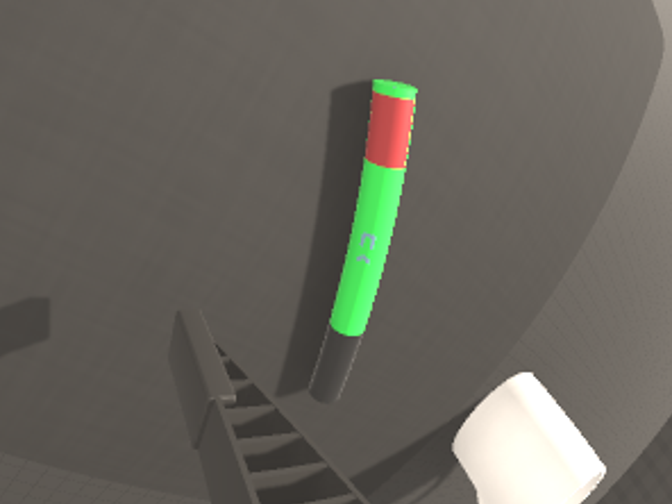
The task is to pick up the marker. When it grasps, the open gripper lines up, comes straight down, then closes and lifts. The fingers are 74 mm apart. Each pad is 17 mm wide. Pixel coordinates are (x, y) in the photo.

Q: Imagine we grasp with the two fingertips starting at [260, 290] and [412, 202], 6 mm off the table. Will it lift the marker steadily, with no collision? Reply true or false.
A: true
